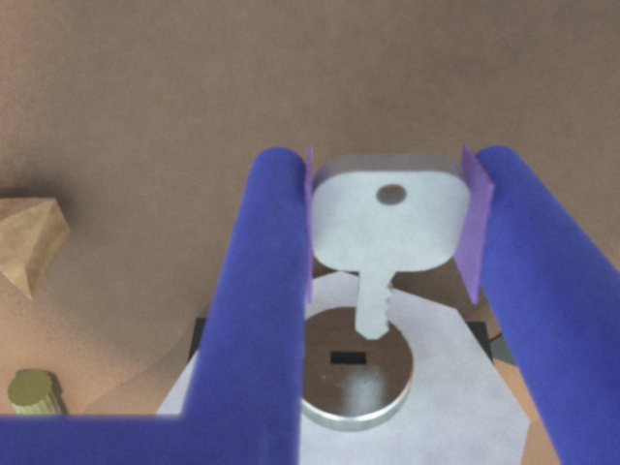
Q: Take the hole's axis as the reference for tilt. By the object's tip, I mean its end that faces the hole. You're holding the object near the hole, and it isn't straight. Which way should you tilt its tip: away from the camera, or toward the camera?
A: toward

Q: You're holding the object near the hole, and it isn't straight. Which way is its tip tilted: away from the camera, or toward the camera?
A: away

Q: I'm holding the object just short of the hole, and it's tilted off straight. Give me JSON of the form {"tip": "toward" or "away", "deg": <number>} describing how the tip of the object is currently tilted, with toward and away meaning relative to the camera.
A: {"tip": "away", "deg": 2}

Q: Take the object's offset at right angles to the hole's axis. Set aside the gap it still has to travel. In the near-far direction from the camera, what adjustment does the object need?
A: Move it nearer the camera.

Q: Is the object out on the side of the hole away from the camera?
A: Yes

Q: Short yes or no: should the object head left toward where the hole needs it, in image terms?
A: Yes

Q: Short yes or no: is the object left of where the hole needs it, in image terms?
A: No
